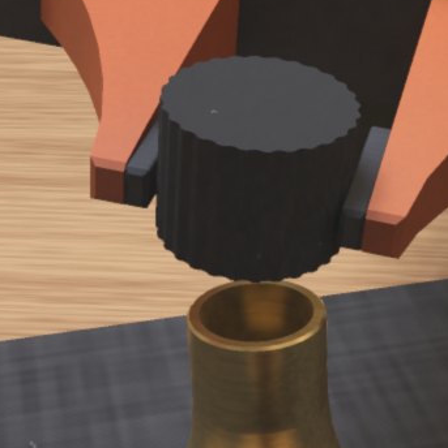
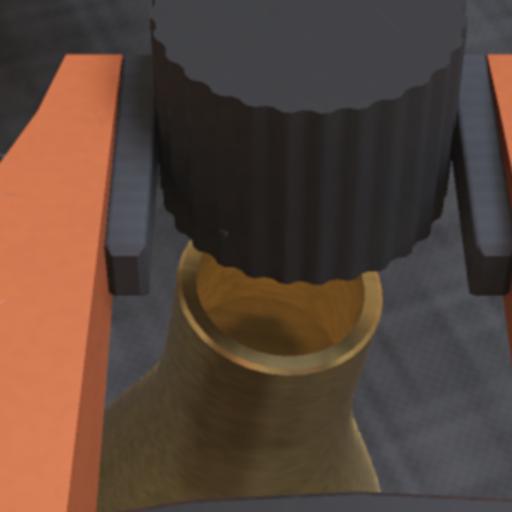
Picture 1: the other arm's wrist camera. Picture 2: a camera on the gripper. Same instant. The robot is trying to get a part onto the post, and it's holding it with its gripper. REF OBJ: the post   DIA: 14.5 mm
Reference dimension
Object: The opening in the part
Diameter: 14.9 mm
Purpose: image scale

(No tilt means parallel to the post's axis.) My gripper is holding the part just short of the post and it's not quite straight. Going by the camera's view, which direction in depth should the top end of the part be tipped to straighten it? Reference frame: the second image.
Toward the camera
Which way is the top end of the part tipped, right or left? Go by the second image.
It's tipped left.
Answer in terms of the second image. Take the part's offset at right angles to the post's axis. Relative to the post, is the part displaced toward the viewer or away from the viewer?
Away from the viewer
